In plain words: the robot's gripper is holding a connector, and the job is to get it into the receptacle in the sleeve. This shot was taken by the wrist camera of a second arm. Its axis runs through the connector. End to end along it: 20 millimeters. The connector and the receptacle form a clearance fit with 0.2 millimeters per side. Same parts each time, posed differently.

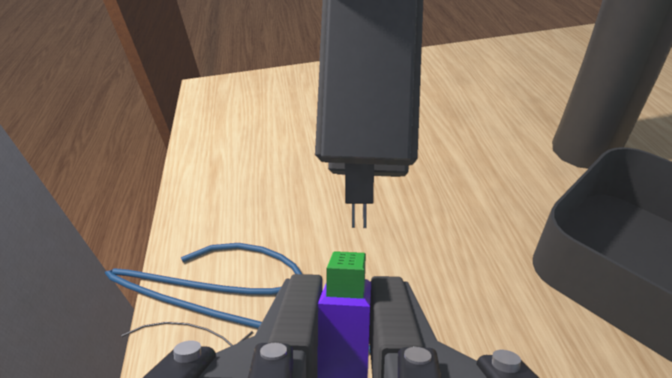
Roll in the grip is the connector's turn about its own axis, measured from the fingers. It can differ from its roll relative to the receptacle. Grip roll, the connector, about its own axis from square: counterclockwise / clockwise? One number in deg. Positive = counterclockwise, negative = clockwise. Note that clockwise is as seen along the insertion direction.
+3

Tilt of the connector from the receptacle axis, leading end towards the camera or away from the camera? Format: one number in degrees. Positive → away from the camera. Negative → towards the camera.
+13

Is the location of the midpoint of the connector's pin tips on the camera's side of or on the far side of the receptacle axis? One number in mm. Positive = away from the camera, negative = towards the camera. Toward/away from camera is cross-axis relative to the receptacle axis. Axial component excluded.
-3.0

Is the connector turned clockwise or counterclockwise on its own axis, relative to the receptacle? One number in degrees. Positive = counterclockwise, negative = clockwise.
+4
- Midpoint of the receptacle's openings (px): (347, 258)

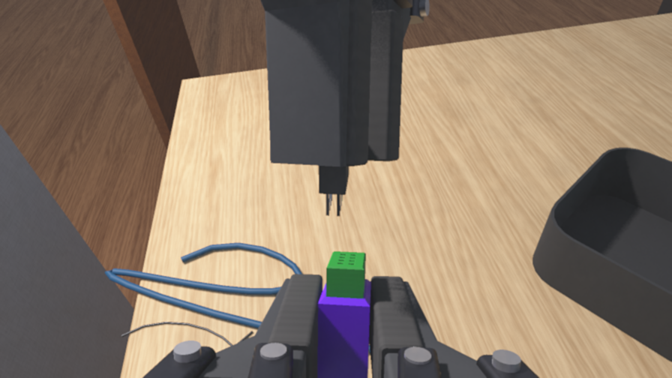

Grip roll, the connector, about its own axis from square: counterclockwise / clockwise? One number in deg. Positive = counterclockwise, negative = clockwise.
+21

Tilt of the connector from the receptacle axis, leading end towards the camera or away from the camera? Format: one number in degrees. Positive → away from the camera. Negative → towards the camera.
+19

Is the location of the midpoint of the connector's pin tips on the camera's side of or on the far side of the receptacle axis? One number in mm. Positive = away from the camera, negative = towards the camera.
+2.7

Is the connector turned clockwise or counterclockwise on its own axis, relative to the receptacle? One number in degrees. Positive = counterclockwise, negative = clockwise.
+1
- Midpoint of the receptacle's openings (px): (347, 258)

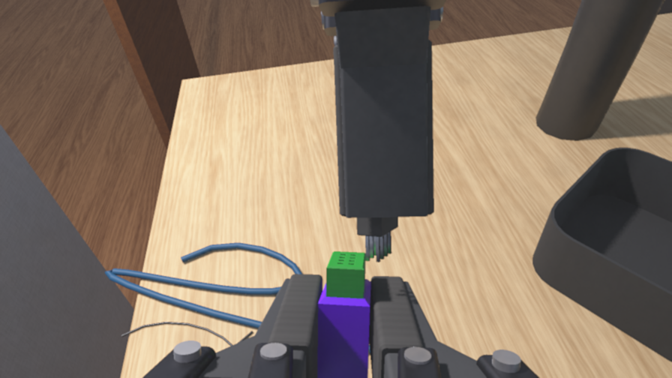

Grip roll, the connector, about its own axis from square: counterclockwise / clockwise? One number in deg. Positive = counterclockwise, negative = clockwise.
-21

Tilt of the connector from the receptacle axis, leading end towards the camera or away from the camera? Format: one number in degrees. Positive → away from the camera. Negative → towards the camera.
0

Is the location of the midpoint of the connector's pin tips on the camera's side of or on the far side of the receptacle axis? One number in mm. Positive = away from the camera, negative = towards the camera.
-0.4

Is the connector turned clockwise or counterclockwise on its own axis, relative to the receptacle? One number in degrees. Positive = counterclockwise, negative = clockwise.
-21
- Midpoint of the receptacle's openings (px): (347, 258)
